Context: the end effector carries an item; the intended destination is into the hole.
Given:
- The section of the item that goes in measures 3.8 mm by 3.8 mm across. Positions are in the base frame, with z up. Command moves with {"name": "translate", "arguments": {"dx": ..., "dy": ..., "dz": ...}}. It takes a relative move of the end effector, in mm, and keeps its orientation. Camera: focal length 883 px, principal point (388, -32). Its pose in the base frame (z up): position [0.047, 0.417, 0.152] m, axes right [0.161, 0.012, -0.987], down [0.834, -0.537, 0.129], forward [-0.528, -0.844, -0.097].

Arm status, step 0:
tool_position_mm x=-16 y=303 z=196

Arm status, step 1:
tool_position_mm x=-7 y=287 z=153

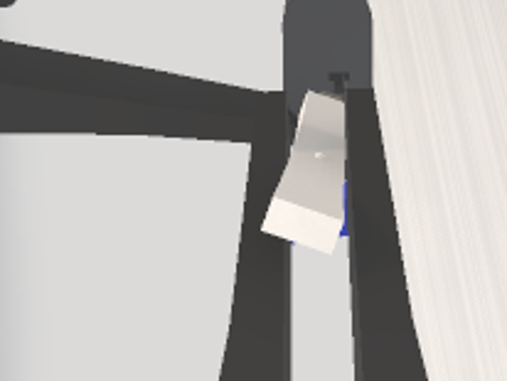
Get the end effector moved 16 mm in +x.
{"name": "translate", "arguments": {"dx": 16, "dy": 0, "dz": 0}}

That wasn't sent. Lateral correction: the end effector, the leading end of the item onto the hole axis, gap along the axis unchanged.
{"name": "translate", "arguments": {"dx": 2, "dy": -2, "dz": -2}}

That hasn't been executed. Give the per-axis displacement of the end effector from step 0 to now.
x=9 y=-16 z=-43
